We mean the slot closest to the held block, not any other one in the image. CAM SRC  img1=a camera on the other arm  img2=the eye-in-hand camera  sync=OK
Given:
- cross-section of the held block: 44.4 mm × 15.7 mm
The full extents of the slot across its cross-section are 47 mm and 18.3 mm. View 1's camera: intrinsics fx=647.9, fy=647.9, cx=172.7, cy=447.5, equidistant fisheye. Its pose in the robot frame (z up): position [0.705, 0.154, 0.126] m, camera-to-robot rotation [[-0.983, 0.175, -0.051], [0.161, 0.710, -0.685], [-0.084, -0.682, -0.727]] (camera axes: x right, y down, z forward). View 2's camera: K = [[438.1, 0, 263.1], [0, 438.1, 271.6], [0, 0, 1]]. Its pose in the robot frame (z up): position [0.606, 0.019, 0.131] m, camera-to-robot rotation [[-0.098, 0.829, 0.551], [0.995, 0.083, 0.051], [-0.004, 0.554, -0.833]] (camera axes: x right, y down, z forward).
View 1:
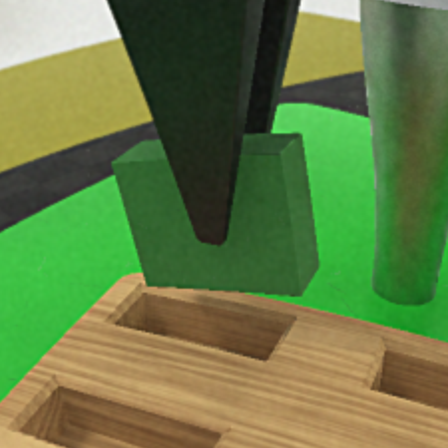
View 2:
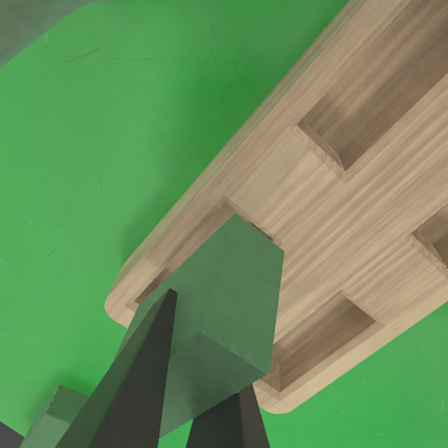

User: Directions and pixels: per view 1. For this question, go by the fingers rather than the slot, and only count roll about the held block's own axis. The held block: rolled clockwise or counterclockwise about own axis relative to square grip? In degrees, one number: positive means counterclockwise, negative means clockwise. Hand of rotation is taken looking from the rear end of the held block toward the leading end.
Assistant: 0.0
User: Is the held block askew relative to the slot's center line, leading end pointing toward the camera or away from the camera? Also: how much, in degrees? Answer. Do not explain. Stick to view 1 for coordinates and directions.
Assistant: toward, 4.1°
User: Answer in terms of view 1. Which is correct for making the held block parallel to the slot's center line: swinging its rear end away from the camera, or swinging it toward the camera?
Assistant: toward
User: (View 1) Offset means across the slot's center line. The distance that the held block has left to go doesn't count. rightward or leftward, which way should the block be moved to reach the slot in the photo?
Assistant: leftward
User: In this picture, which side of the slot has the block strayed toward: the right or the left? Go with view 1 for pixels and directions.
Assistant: It has strayed toward the right.
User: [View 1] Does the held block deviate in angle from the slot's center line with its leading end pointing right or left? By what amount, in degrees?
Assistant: right, 8.1°
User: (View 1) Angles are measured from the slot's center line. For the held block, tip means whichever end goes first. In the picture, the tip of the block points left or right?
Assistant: right
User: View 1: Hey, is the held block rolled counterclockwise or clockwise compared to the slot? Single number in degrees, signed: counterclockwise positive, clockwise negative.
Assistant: 0.0
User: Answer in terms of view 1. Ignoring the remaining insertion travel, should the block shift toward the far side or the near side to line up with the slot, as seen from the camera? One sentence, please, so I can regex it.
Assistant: It should shift toward the far side.
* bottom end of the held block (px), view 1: [231, 276]
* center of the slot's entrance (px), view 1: [199, 318]
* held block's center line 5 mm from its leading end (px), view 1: [228, 260]
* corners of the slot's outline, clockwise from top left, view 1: [142, 286], [289, 318], [266, 356], [112, 319]
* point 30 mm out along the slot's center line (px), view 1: [192, 224]
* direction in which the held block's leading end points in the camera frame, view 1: [0.22, 0.72, 0.66]
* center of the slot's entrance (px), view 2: [199, 275]
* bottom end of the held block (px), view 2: [206, 279]
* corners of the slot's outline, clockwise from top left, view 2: [225, 204], [274, 243], [178, 333], [132, 304]
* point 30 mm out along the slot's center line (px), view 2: [184, 343]
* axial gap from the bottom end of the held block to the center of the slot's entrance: 14.4 mm
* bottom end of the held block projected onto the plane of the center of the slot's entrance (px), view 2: [211, 251]
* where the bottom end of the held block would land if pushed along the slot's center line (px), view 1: [233, 320]
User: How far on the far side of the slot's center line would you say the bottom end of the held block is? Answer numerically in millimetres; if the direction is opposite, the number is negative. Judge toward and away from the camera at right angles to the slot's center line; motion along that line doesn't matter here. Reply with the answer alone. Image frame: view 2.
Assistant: -9.3
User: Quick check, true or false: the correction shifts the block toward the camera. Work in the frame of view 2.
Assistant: False
